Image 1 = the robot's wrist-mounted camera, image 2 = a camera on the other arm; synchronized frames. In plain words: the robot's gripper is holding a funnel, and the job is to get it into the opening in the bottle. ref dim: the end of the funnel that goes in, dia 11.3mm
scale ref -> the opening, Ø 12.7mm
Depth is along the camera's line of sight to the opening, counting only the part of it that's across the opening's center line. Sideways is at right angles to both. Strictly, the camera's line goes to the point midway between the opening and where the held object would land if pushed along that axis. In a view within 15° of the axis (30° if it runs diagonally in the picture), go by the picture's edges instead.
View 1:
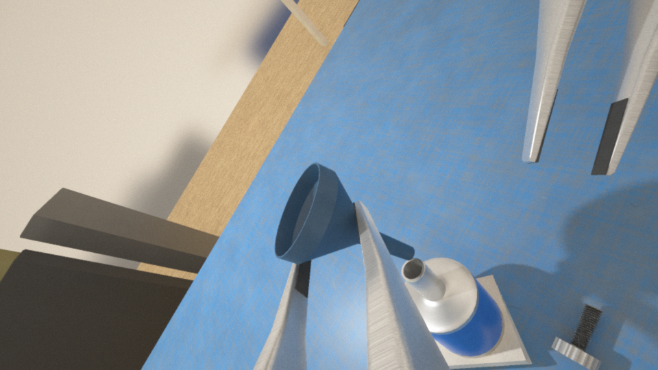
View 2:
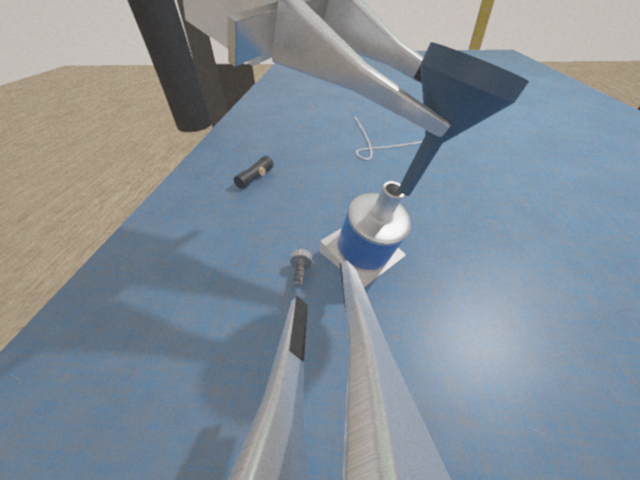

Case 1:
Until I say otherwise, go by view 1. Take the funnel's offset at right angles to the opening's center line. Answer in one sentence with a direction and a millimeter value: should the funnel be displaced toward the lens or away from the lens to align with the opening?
It should be displaced 5.5 mm toward the lens.
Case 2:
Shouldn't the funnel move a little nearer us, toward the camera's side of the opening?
Yes
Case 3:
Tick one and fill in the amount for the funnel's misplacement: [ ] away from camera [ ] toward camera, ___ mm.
Away from camera, 5.5 mm
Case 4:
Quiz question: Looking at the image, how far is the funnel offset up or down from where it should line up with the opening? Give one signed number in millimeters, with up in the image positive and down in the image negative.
+5.8 mm
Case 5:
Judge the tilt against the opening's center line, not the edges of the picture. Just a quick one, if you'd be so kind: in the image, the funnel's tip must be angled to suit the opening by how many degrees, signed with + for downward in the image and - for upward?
+18°
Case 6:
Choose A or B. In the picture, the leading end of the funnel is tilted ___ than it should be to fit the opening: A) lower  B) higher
B
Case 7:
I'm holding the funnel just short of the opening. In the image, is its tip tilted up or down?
Up
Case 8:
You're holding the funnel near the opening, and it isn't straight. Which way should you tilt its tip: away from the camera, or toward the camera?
away
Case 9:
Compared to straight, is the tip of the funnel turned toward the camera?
Yes
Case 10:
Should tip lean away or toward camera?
away
